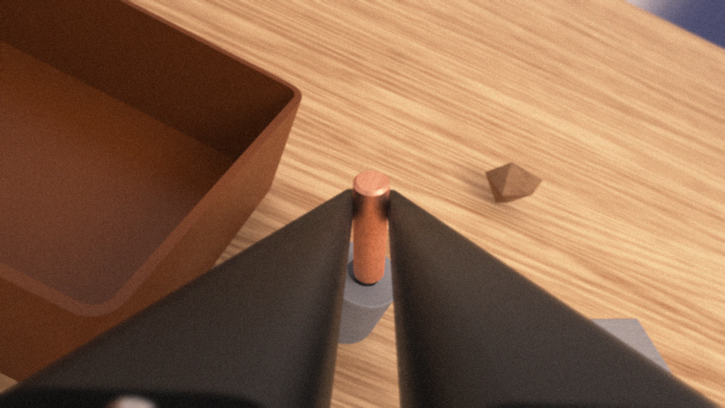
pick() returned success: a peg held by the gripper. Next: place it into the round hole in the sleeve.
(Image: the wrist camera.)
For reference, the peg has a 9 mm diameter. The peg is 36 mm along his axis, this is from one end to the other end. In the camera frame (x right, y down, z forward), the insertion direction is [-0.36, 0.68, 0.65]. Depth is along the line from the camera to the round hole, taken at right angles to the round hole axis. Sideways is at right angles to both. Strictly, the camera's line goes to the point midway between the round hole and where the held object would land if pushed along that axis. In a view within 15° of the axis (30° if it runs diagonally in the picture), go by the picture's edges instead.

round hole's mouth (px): (363, 272)
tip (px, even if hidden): (368, 272)
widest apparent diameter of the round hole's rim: 34 px
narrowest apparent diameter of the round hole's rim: 25 px
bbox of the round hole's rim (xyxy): [347, 258, 379, 286]
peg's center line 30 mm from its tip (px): (370, 199)
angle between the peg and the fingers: 62 degrees
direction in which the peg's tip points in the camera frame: [-0.01, 0.70, 0.71]
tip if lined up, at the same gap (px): (368, 263)
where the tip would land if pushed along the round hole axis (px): (363, 281)
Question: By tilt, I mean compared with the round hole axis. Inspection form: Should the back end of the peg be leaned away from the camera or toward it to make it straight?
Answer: The back end should be leaned 10° away from the camera.
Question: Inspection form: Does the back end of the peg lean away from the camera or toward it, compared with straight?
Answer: The back end leans 10° toward the camera.
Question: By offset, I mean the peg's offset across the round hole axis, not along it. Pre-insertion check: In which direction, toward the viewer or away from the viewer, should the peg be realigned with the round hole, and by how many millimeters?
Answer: Away from the viewer, 3.1 mm
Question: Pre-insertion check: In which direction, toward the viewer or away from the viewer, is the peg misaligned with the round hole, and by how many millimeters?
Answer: Toward the viewer, 3.1 mm
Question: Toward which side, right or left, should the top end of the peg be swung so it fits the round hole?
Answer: right
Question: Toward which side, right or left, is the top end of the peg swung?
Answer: left
